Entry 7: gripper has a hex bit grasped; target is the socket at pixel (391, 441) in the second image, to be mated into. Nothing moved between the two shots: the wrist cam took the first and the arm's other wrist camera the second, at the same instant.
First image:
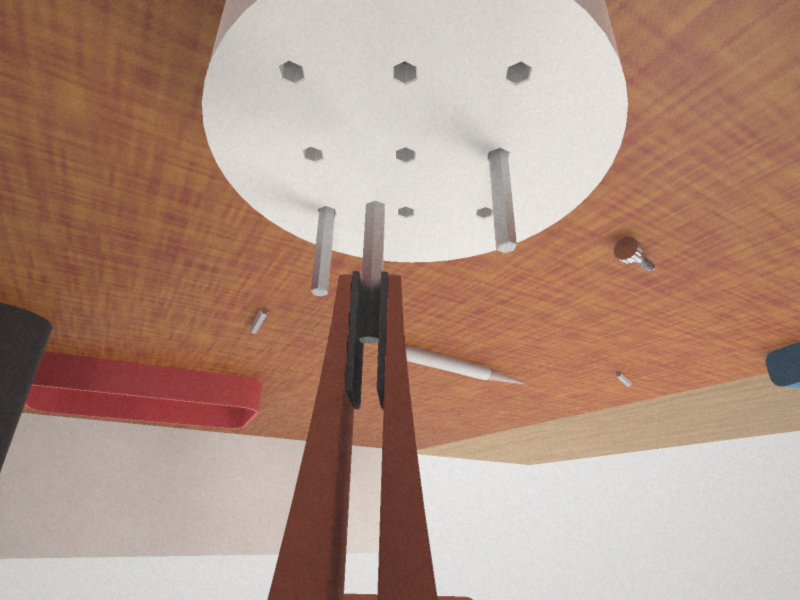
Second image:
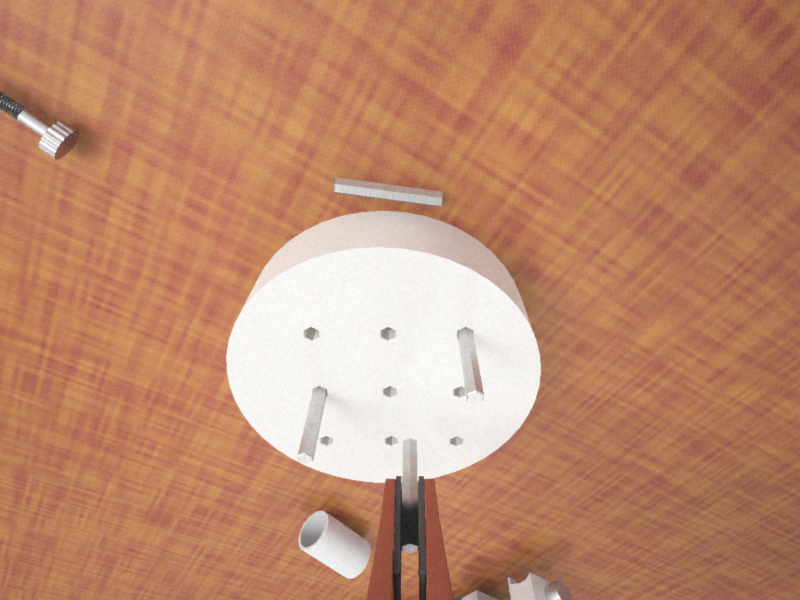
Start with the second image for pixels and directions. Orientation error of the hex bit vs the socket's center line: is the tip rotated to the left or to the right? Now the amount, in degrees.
0.0°

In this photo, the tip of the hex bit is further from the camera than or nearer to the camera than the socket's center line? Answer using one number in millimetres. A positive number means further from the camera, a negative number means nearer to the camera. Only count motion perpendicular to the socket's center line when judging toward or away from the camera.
-20

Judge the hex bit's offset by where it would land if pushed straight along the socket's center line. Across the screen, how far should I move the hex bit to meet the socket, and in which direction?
6 mm to the left

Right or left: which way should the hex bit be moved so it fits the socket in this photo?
left

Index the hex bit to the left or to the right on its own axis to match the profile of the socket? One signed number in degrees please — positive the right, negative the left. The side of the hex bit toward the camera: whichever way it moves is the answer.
0.0

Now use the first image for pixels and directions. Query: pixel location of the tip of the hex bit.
(375, 206)

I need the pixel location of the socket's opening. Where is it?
(404, 73)

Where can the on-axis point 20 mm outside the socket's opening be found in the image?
(403, 153)

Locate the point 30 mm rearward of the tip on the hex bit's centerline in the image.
(369, 337)

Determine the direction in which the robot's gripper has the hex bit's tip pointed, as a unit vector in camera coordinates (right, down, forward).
[0.01, -0.91, 0.42]

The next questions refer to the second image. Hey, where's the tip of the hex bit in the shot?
(409, 442)

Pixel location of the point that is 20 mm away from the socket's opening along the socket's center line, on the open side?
(389, 494)

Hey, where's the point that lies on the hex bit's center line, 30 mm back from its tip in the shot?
(409, 545)

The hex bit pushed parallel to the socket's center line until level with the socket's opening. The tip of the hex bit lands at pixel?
(409, 400)

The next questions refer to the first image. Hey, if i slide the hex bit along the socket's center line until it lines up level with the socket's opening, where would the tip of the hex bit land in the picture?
(378, 145)
